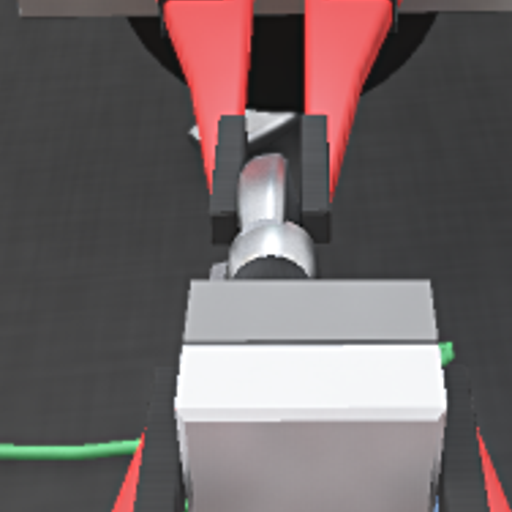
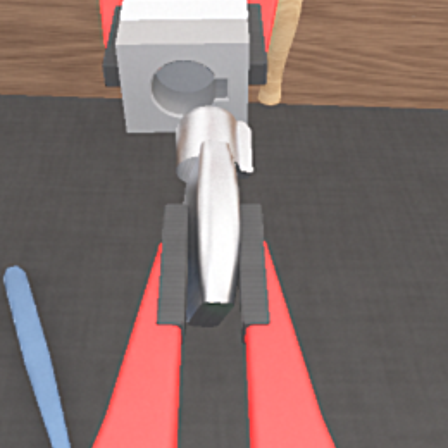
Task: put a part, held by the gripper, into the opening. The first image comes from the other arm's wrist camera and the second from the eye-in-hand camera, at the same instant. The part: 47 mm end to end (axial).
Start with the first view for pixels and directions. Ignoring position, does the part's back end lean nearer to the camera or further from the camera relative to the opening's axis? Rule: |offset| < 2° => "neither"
further

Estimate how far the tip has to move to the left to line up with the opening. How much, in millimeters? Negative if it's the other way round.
-5.9

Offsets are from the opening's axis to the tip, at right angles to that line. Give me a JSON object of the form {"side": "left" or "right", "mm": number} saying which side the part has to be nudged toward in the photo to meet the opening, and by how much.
{"side": "right", "mm": 5.9}

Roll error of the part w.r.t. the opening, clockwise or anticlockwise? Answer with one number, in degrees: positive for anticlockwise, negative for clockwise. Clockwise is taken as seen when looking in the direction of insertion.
-13.8

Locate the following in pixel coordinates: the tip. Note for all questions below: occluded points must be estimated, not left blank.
[271, 294]

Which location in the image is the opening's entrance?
[310, 354]

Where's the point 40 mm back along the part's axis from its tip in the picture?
[277, 209]

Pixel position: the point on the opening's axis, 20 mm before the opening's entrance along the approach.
[310, 264]

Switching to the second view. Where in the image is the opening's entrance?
[184, 90]

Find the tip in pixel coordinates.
[208, 121]

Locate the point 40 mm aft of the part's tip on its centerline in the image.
[209, 283]

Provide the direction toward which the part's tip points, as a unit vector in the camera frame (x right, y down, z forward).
[-0.01, -0.87, 0.49]

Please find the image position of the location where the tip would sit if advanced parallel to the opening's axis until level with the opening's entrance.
[208, 89]

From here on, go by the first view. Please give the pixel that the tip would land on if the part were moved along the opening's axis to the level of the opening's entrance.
[269, 354]

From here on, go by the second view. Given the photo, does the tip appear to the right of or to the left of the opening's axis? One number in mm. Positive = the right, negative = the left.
+5.9

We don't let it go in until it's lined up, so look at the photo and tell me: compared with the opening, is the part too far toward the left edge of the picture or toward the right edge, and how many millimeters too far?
Toward the right edge, 5.9 mm
